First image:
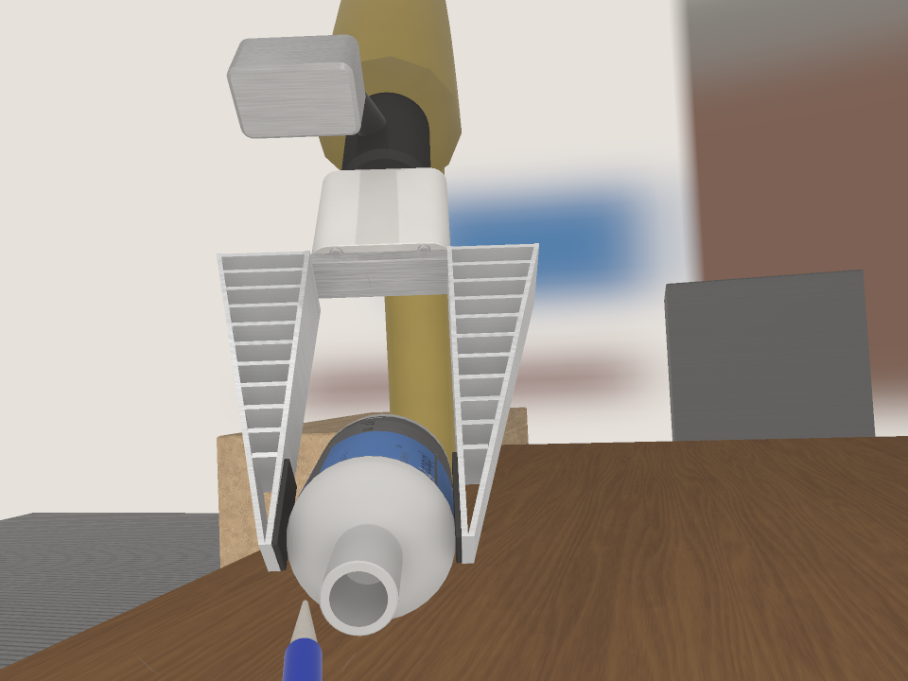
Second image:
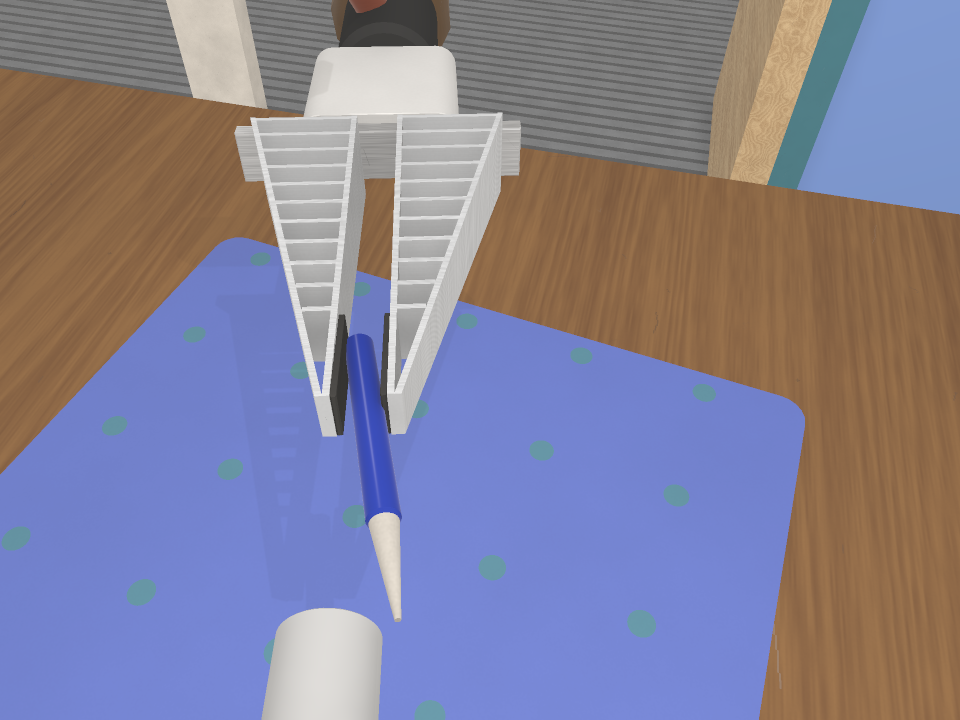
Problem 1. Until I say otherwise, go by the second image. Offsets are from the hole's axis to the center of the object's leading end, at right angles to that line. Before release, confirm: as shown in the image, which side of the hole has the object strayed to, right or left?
Right
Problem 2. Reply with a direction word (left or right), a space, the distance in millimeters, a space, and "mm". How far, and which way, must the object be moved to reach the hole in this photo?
left 12 mm
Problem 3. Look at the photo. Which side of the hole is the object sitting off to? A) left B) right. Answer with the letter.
B
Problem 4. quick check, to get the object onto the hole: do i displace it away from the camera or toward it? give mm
away from the camera, 2 mm
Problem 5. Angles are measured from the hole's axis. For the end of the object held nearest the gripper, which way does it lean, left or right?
left
